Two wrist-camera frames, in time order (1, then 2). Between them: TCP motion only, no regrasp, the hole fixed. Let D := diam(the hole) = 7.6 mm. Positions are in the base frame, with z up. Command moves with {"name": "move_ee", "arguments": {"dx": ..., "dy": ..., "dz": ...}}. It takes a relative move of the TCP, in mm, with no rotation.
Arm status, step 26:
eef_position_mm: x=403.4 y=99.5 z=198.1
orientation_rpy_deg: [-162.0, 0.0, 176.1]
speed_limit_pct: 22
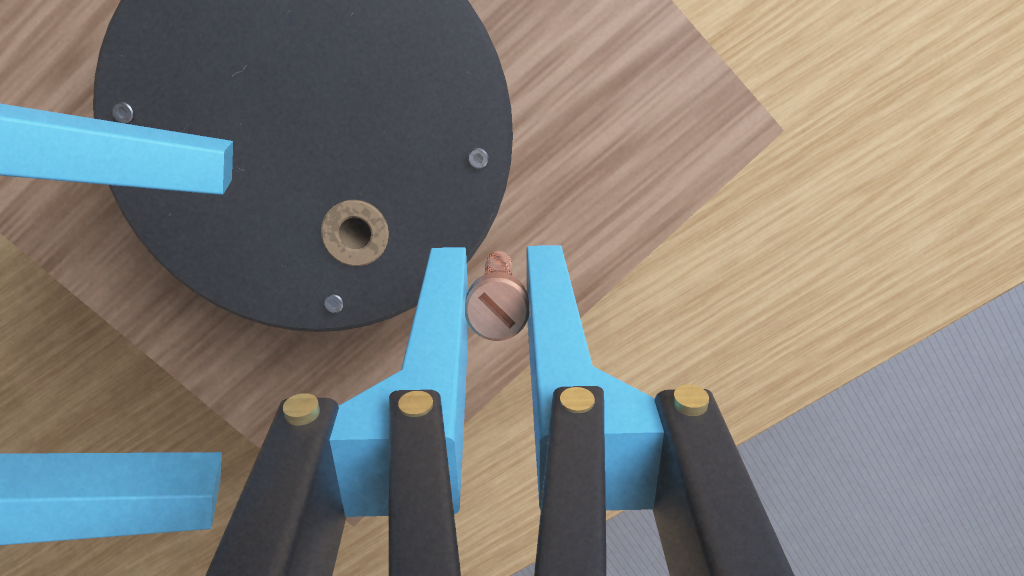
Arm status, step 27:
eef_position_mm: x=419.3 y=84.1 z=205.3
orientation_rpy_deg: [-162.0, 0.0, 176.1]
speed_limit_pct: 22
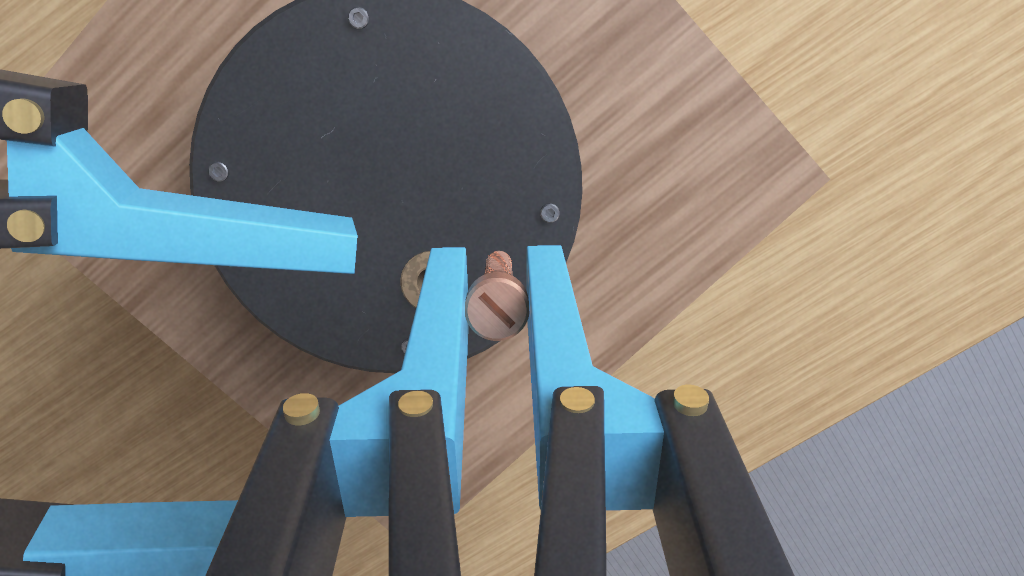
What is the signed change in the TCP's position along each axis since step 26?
x=15.9 y=-15.4 z=7.2
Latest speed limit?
22%
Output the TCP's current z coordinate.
205.3 mm
